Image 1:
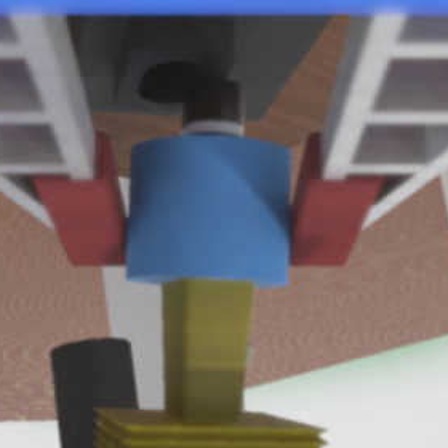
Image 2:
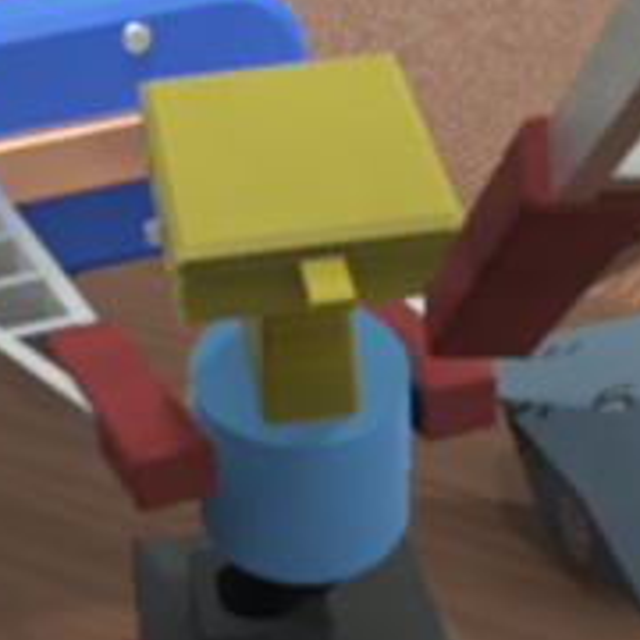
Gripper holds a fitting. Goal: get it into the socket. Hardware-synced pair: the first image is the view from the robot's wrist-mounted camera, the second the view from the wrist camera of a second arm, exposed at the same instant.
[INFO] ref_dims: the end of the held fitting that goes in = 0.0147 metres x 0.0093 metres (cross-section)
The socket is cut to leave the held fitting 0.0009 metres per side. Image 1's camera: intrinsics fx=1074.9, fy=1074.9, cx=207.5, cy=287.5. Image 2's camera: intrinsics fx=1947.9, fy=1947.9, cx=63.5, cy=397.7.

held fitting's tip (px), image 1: (213, 88)
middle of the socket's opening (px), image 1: (172, 83)
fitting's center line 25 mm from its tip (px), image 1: (207, 235)
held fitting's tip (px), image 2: (303, 564)
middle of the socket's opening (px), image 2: (258, 588)
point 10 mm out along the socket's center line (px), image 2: (255, 521)
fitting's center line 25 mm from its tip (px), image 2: (299, 418)
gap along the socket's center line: 1.6 mm
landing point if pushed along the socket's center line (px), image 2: (304, 574)
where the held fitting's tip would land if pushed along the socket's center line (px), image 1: (212, 79)

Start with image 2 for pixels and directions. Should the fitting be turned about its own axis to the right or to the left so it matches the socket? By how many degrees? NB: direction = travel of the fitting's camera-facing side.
1 degree left

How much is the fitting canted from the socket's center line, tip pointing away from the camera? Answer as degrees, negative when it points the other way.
13

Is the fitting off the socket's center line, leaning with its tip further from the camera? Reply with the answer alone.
yes

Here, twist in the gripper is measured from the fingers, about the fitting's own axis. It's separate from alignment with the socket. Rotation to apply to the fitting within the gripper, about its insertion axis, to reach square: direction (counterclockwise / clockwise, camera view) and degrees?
counterclockwise, 13°

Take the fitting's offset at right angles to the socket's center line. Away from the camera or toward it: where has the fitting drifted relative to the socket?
Away from it

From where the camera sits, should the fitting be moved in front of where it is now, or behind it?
in front

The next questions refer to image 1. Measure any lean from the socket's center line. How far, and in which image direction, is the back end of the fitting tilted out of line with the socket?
5° to the left

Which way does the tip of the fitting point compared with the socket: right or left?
Right

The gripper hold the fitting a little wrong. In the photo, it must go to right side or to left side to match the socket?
Left side

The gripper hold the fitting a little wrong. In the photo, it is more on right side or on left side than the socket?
Right side
